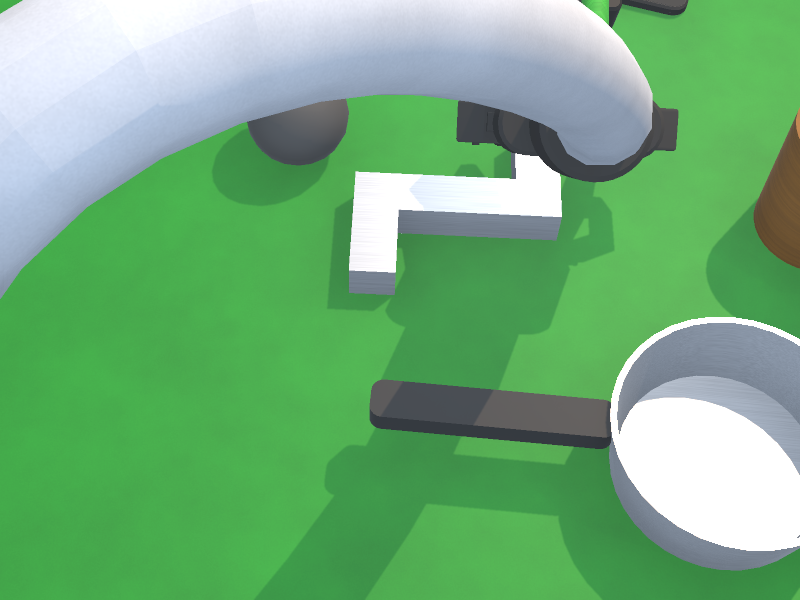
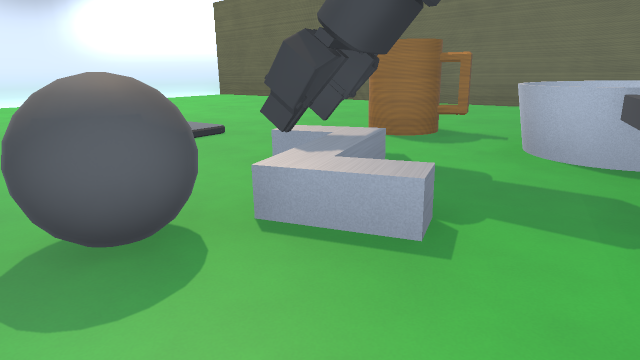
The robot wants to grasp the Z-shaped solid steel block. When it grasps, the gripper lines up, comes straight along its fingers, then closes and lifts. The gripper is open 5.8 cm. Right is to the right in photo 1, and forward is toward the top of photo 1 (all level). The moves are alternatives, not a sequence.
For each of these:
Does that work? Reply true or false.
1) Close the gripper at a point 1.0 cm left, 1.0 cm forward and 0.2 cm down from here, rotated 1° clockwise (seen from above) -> false
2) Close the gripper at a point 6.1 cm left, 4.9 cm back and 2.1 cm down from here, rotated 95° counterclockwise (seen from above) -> true
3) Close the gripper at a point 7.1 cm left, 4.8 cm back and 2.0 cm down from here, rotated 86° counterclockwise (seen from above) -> true
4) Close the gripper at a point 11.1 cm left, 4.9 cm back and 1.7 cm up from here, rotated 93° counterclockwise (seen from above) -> false
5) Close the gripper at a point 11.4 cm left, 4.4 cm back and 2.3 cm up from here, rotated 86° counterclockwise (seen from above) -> false
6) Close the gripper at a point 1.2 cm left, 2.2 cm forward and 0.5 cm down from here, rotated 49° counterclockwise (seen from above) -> false
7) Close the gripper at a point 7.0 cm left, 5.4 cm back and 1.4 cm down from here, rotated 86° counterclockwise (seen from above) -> true
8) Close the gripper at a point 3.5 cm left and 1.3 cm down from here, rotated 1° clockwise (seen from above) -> false
